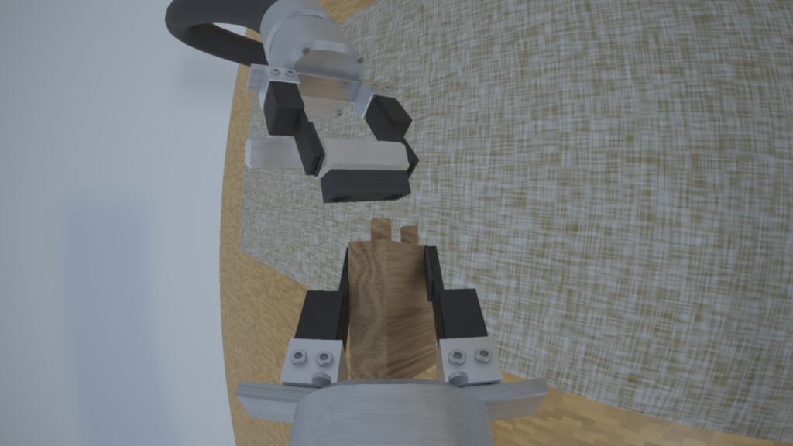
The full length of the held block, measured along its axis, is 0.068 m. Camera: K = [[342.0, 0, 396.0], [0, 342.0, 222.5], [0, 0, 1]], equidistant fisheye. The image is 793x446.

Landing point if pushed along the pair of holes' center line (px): [391, 196]
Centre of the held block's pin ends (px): [396, 223]

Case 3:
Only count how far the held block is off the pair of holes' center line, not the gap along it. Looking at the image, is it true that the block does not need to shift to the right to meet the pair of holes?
Yes

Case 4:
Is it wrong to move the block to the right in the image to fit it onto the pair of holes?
Yes

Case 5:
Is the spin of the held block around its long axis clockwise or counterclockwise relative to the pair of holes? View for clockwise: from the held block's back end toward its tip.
Clockwise

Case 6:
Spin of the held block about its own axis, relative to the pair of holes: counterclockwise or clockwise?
Clockwise

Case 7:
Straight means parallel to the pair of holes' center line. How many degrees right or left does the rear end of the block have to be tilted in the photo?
10° right.

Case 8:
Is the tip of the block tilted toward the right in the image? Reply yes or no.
yes
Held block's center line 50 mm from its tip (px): [397, 335]

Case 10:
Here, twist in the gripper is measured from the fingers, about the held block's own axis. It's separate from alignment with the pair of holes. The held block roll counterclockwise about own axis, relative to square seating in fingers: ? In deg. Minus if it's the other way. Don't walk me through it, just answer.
+29
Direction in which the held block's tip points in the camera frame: [-0.01, -0.99, 0.16]

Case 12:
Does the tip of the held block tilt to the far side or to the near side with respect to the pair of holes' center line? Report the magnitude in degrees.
Far side, 1°

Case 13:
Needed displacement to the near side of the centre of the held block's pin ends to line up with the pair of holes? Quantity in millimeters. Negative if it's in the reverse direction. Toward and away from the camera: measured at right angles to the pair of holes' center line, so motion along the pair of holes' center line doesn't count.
+5.2

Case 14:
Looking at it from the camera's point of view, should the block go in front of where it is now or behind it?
front
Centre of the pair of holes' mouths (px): [368, 197]
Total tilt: 10°
